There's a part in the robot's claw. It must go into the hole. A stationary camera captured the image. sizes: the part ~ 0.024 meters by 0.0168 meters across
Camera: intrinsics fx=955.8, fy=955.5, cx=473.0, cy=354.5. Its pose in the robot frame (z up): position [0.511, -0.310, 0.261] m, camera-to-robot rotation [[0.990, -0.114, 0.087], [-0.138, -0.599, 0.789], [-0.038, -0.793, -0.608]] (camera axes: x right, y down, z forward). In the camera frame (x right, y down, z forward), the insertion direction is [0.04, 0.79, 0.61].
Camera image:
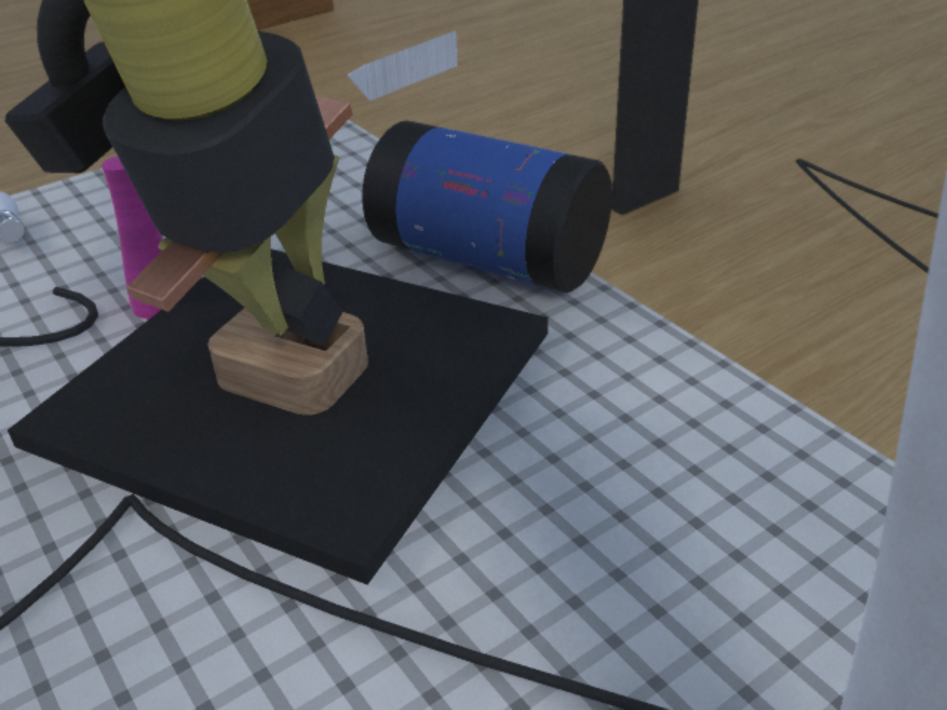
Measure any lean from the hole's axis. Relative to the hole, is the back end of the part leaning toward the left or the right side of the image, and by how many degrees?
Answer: Toward the left side, 14 degrees
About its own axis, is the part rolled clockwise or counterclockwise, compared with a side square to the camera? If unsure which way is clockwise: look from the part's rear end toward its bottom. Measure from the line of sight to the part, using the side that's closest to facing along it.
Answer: counterclockwise
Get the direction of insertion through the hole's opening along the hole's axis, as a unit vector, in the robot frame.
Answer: [0.00, 0.00, -1.00]
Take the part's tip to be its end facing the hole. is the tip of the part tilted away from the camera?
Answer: yes
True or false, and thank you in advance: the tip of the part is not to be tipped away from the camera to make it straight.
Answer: True
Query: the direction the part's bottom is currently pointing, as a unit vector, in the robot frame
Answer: [0.19, 0.50, -0.84]
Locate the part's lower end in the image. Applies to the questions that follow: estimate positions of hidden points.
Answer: (309, 318)
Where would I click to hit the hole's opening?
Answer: (312, 331)
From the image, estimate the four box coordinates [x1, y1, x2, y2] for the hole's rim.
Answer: [273, 312, 350, 351]
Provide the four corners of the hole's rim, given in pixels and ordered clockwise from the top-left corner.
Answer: (273, 336), (299, 312), (350, 326), (326, 351)
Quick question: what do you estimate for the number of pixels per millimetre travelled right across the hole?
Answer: 2.4
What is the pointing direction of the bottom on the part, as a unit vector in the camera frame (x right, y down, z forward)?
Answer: [0.15, 0.34, 0.93]
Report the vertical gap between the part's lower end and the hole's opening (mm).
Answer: 6 mm
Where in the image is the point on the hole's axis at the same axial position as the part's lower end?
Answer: (310, 318)
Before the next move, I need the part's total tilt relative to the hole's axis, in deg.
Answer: 33°
